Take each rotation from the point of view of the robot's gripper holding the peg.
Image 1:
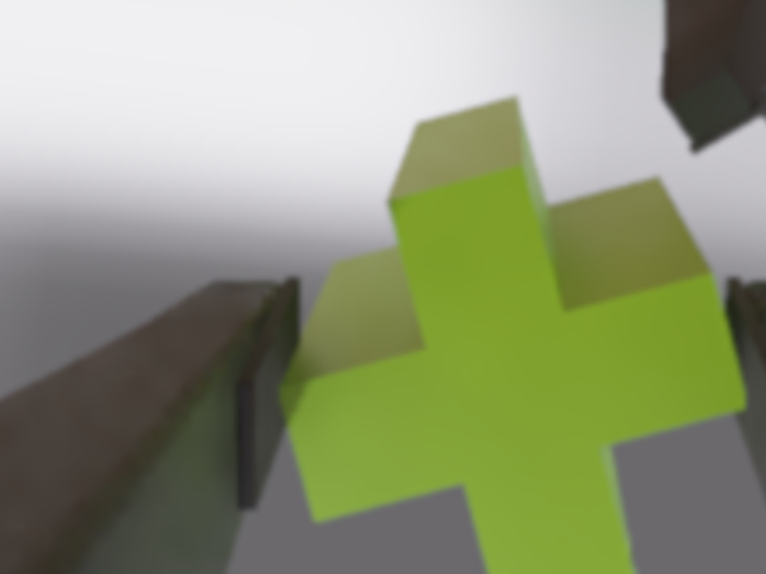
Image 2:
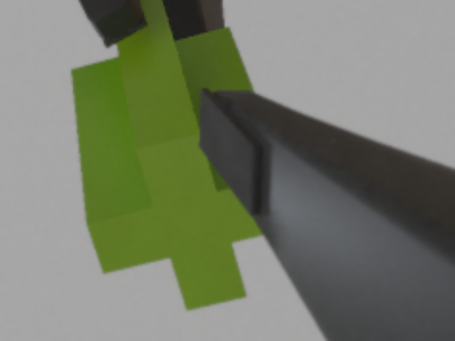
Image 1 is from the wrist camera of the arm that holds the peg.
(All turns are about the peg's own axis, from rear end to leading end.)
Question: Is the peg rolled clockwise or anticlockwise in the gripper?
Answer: anticlockwise

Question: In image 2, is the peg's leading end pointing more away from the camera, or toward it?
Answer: toward

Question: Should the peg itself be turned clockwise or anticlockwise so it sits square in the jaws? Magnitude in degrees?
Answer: 15.0° clockwise

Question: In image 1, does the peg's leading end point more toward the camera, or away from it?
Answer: away
